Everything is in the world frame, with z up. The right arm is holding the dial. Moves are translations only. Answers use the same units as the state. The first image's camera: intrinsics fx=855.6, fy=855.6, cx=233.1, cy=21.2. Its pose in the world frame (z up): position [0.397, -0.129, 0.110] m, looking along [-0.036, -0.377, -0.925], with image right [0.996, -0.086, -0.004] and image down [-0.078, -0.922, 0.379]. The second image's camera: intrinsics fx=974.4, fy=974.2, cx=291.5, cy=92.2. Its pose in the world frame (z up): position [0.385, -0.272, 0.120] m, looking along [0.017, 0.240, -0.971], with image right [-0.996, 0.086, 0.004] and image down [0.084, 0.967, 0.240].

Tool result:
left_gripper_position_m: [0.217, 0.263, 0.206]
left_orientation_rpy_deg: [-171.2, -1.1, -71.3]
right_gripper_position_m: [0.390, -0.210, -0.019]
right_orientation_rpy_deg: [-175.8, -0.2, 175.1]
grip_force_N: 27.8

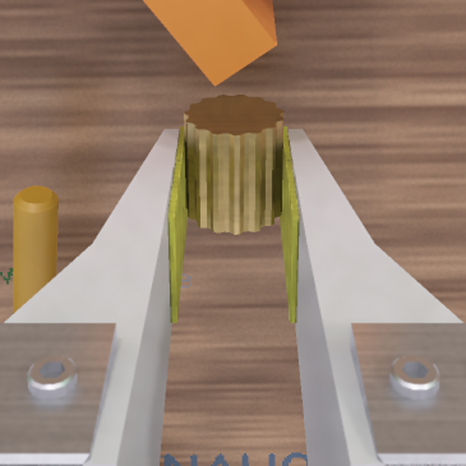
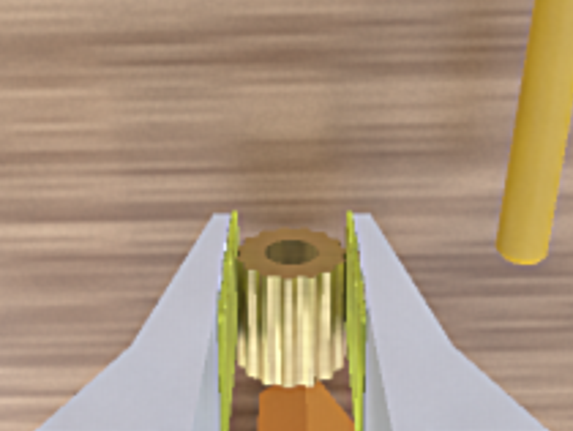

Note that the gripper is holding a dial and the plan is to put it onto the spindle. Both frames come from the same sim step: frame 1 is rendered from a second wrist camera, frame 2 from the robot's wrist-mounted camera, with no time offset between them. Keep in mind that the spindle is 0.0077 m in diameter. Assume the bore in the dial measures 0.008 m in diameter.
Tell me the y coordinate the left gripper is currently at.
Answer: 0.263 m

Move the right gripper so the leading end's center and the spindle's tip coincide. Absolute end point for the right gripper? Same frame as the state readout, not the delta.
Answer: [0.356, -0.205, -0.021]

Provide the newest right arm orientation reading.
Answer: [-175.8, -0.2, 175.1]
